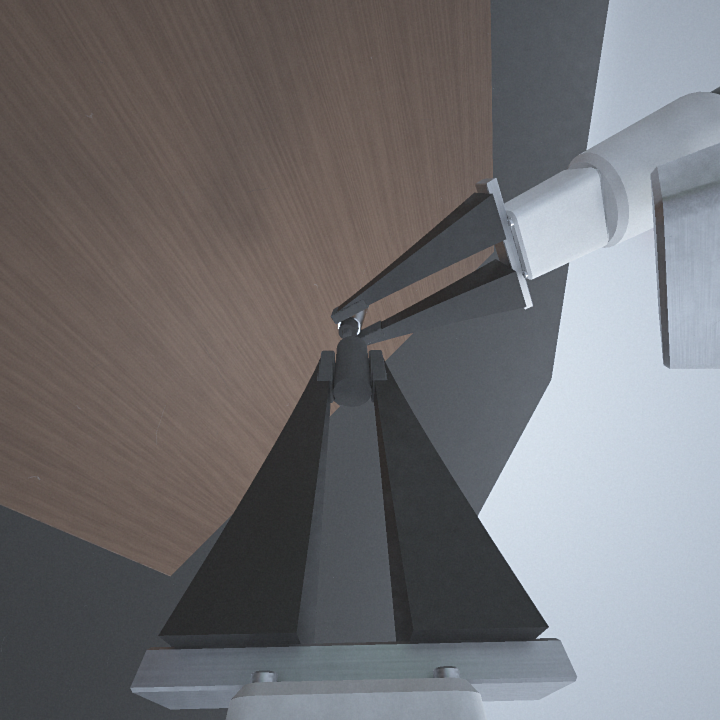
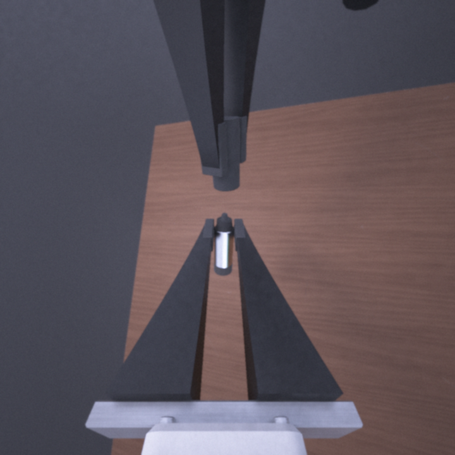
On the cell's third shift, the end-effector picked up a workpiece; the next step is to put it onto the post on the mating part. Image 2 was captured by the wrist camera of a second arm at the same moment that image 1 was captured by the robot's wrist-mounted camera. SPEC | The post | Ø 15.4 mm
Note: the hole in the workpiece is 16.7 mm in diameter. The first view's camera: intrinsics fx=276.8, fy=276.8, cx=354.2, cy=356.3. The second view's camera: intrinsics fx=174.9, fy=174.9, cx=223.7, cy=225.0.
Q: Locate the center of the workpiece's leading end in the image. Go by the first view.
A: [351, 349]
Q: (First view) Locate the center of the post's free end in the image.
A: [345, 336]
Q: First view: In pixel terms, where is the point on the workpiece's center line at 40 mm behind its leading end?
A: [352, 388]
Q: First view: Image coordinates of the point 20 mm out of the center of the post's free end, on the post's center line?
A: [340, 350]
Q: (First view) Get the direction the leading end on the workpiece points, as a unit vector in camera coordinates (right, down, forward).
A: [-0.02, -0.54, 0.84]
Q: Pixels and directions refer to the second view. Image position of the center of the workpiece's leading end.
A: [226, 185]
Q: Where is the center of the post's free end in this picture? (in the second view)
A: [224, 213]
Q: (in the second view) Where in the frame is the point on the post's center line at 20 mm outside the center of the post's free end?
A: [225, 191]
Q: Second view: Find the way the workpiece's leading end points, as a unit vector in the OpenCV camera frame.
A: [0.06, 0.79, 0.61]
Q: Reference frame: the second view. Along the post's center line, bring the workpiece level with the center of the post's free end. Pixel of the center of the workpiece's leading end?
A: [225, 219]
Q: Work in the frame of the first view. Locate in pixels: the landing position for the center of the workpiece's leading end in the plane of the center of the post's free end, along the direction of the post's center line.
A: [358, 329]
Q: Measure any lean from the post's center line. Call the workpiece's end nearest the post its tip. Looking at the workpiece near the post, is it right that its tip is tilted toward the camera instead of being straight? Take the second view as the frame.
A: No
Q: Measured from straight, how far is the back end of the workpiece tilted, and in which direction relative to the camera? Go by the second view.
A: 9°, toward the camera
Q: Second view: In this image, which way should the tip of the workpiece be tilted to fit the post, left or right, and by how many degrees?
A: Left, 5 degrees
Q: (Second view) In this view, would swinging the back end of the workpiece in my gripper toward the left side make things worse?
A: Yes
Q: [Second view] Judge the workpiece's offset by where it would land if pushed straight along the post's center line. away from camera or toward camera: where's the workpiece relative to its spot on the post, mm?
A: toward camera, 11.8 mm
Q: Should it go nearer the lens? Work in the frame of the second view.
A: No
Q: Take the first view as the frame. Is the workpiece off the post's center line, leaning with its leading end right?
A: No
